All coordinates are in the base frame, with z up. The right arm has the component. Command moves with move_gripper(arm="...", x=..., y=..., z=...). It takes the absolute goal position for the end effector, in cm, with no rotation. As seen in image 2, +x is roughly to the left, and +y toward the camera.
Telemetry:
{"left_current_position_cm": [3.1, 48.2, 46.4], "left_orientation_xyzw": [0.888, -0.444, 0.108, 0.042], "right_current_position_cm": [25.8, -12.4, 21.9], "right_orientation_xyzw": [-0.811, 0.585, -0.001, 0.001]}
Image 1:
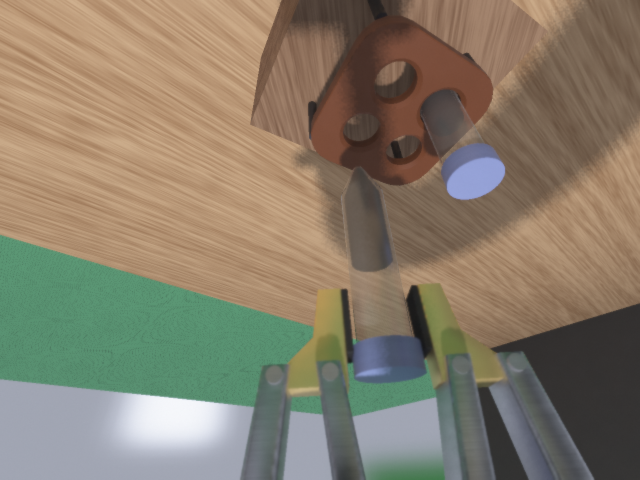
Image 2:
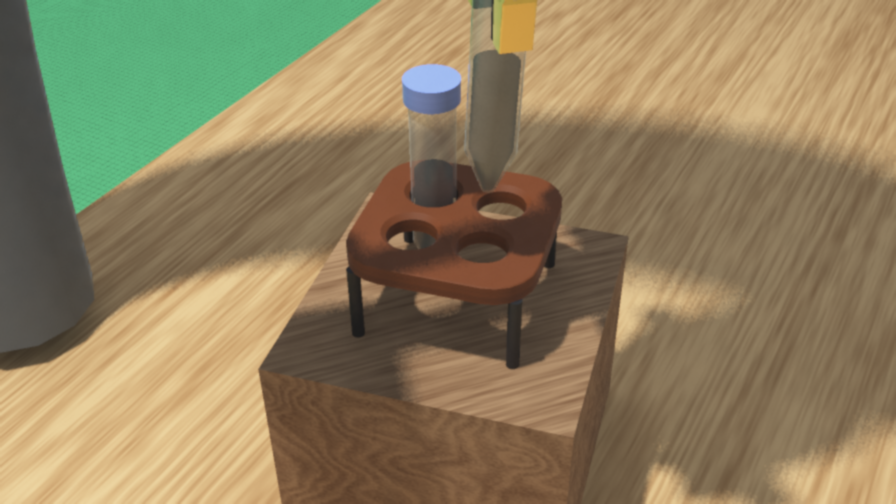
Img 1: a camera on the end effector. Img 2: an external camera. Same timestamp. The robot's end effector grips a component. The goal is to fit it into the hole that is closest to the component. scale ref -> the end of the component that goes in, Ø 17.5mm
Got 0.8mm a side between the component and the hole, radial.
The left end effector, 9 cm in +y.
move_gripper(arm="left", x=3.1, y=57.2, z=46.4)

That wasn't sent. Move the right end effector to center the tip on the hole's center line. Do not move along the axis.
move_gripper(arm="right", x=26.0, y=-12.9, z=21.9)

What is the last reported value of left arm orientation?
[0.888, -0.444, 0.108, 0.042]
